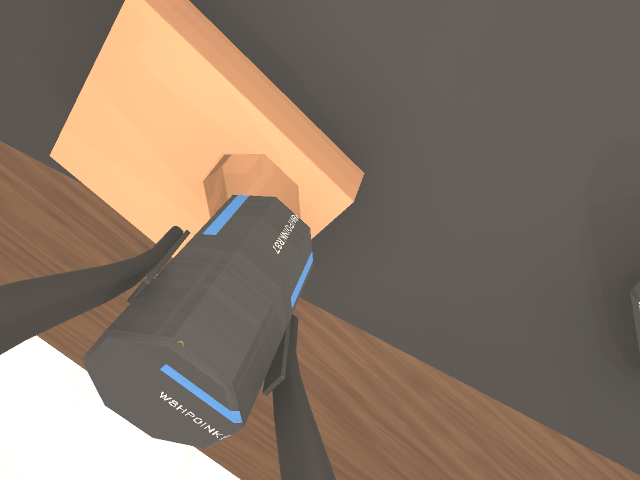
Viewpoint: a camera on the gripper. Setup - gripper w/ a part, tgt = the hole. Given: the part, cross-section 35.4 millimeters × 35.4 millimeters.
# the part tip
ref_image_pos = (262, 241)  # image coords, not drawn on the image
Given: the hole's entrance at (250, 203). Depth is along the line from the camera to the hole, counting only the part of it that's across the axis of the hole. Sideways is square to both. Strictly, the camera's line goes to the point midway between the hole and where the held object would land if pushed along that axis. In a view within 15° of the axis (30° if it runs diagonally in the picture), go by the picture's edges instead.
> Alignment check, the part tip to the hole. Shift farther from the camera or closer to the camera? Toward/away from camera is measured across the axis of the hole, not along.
closer
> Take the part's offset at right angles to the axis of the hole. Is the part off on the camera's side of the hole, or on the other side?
the other side
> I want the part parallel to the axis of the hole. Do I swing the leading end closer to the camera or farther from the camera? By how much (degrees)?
farther, 2°
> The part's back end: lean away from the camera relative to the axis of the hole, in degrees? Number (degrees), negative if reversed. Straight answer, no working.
2
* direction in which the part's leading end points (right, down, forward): [0.23, -0.52, 0.82]
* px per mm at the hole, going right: 2.8
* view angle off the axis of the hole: 33°
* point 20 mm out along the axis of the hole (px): (227, 229)
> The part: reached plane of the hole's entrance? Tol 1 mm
no
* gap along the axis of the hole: 12.3 mm
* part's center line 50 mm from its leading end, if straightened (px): (191, 343)
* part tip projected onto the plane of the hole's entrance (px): (274, 224)
